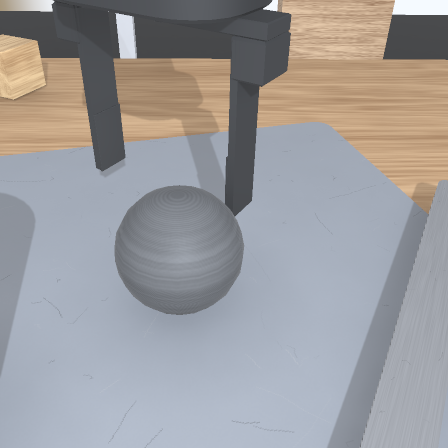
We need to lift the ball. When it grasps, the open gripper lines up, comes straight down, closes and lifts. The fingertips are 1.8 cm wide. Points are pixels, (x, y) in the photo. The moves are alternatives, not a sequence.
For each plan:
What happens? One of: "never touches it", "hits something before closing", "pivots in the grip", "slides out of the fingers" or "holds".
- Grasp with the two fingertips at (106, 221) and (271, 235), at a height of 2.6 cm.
holds
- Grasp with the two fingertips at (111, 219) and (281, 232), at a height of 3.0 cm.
holds
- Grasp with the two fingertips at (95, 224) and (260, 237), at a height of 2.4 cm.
holds
